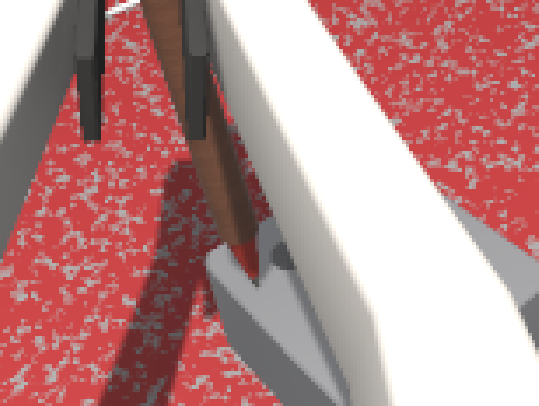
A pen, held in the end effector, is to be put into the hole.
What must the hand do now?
Tilt the pen's rear end 3° right and 3° toward the camera, pivoting on its bottom. Move the pen 7.4 mm right and 6.5 mm away from the camera. Then push it straight in.
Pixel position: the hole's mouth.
[291, 254]
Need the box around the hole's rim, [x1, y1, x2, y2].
[270, 238, 313, 270]
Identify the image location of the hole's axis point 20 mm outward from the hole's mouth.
[279, 189]
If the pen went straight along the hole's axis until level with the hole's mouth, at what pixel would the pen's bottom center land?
[258, 287]
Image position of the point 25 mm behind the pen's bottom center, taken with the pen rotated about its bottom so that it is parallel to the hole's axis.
[238, 205]
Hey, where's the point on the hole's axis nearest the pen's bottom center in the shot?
[291, 253]
